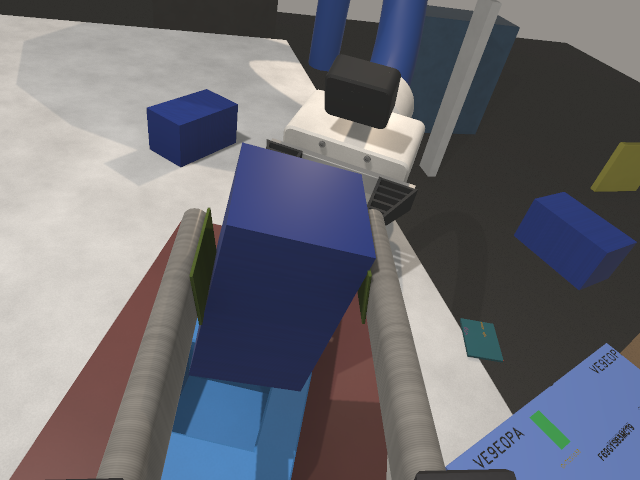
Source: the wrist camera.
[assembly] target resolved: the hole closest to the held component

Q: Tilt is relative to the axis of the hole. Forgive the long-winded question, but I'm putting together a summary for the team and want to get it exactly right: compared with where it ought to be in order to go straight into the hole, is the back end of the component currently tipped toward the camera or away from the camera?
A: Toward

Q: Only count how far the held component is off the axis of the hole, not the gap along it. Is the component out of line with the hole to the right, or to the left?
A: right

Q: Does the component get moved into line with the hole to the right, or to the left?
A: left

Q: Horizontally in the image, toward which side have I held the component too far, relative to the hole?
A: The right.

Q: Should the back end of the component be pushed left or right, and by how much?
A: Left, 9°

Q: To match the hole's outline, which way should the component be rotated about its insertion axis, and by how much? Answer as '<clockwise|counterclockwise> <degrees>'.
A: clockwise 11

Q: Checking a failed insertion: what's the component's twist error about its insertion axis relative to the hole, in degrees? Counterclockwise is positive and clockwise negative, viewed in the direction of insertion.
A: 11°

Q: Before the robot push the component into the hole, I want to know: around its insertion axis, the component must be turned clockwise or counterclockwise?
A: Clockwise

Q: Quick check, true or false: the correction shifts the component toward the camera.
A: False

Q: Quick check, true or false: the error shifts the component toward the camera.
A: True
